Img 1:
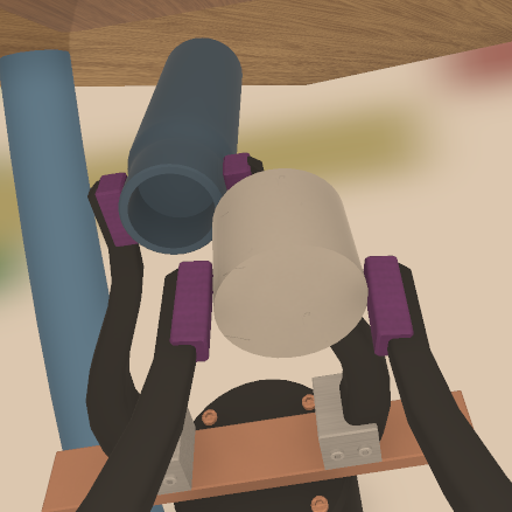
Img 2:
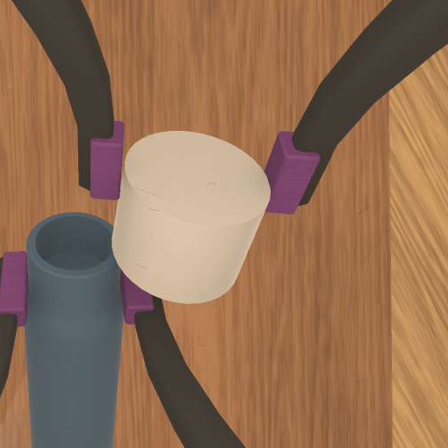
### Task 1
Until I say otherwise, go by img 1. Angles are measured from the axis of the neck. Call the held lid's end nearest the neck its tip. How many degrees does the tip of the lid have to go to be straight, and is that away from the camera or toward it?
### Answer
6°, away from the camera
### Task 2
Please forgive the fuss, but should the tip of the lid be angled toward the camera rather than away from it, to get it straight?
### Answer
No
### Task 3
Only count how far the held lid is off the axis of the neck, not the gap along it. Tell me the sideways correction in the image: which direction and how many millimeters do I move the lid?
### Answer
Left, 22.7 mm
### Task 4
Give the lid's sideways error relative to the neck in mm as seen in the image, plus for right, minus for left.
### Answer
+22.7 mm
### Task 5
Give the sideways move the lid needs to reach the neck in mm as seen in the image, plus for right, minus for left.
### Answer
-22.7 mm
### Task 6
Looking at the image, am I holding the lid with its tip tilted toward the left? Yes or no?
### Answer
Yes
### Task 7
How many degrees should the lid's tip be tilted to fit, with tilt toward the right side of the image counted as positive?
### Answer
5°
